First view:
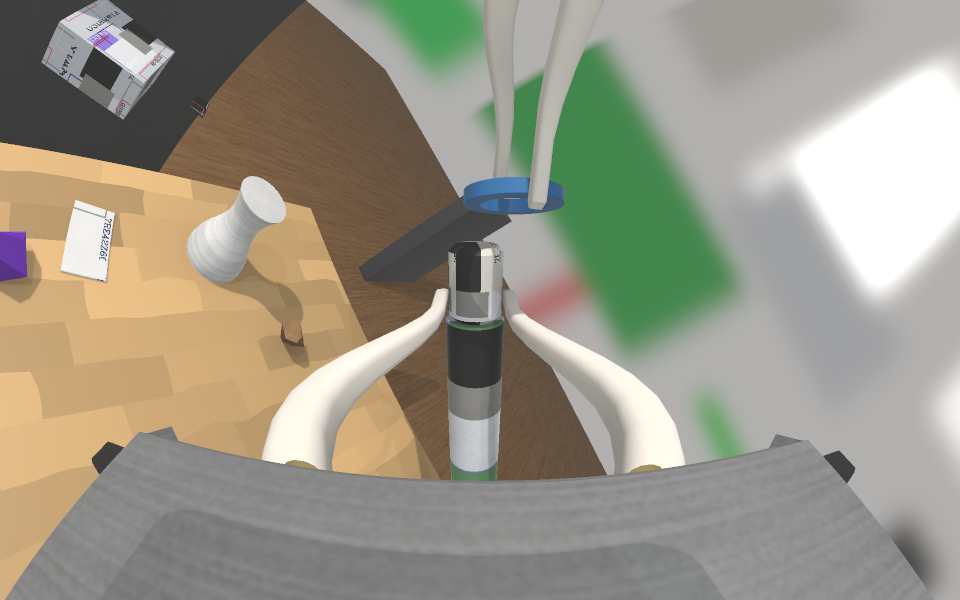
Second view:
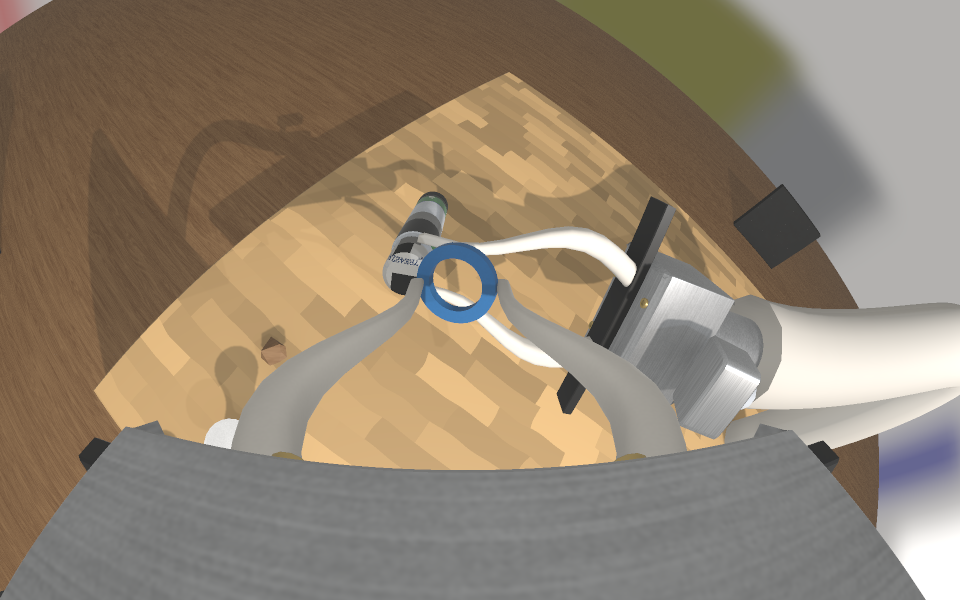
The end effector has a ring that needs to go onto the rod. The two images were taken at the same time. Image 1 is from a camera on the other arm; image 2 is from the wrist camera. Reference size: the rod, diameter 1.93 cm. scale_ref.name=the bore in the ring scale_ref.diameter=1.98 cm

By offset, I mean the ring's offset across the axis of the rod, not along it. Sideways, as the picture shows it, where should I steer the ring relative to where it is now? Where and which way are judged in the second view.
Further left
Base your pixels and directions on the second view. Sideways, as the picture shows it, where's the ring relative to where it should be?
Too far right
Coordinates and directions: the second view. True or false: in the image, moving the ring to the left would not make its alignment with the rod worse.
True
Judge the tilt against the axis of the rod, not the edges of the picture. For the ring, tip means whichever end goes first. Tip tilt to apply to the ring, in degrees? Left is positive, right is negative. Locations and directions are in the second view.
+17°
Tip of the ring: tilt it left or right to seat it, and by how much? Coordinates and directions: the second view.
Left by 17°
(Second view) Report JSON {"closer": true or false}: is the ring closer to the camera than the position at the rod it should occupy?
{"closer": true}
